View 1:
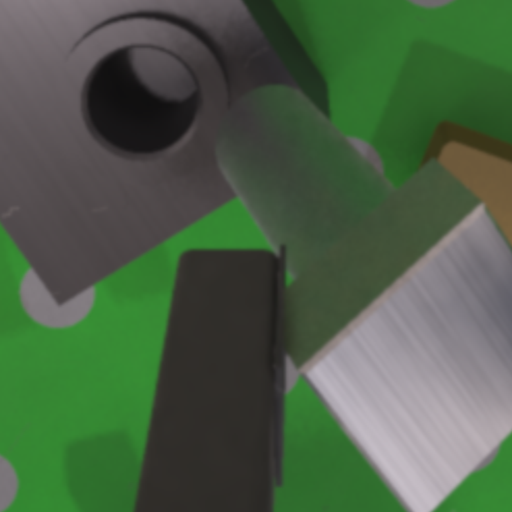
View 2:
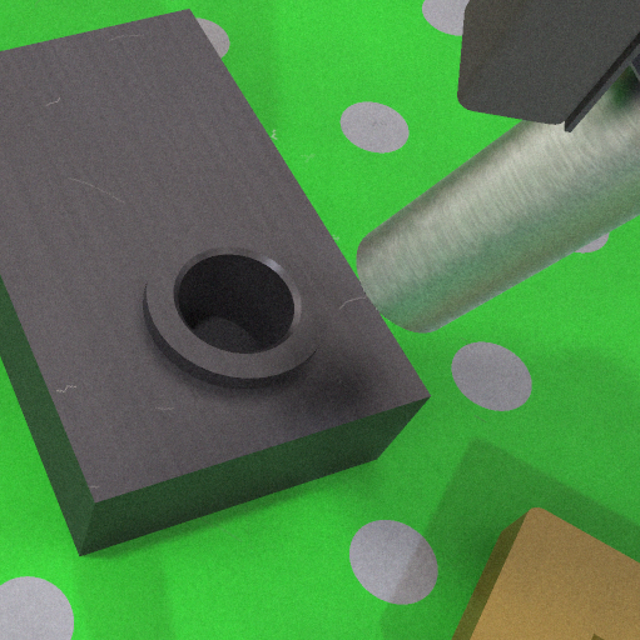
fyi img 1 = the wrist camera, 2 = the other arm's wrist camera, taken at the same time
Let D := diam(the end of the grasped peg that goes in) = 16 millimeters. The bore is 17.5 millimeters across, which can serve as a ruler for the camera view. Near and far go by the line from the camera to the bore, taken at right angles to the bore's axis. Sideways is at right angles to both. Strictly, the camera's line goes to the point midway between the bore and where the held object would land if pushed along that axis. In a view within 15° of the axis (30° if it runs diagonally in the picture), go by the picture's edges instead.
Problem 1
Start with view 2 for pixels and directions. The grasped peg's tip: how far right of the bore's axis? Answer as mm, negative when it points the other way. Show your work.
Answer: Tip at x=399, y=283, bore at x=237, y=298
Gap along the axis ≈ 11.6 mm
Pushed straight in, it lands at x=369, y=327
Its miss has a component of 130.6 px right
Scale that way ≈ 6.93 px/mm
Offset = 130.6 / 6.93 = 18.8 mm
So: 18.8
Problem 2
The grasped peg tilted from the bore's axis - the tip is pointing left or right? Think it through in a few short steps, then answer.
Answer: Tip at x=399, y=283
30 mm back along its center line: x=585, y=162
If it were straight, that would be at x=498, y=132
The difference has a component of 95.0 px right
At about 9.5 px/mm, that's 95.0 / 9.5 = 10.0 mm
Its rear end leans asin(10.0 / 30) = 19° that way, so its tip points left
So: Left
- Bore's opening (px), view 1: x=141, y=103
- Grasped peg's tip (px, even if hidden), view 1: x=265, y=135
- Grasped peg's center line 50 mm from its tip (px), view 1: x=425, y=333
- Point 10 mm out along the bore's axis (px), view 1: x=132, y=130
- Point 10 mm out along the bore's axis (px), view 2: x=253, y=259
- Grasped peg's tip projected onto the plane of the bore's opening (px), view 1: x=267, y=103
